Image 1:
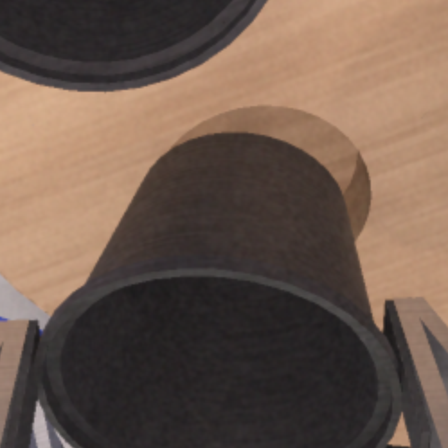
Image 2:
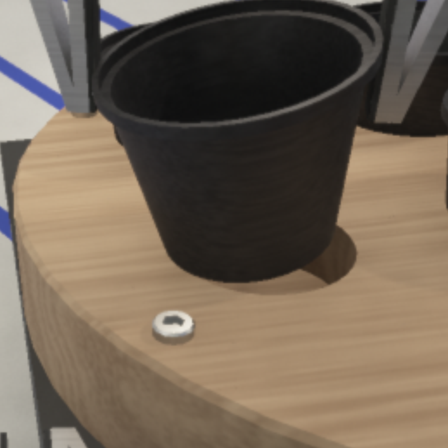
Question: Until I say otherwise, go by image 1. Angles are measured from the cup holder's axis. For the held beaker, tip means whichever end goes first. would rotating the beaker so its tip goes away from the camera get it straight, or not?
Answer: yes

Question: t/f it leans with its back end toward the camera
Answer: false

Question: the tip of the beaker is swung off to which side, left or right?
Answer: right

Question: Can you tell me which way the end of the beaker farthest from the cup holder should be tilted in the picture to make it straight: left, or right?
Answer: Right

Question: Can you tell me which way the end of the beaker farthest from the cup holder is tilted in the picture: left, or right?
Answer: Left

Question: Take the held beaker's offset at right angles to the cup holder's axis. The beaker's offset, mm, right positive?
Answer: -2.8 mm

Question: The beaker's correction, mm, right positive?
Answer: 2.8 mm

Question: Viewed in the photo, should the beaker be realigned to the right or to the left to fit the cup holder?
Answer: Right
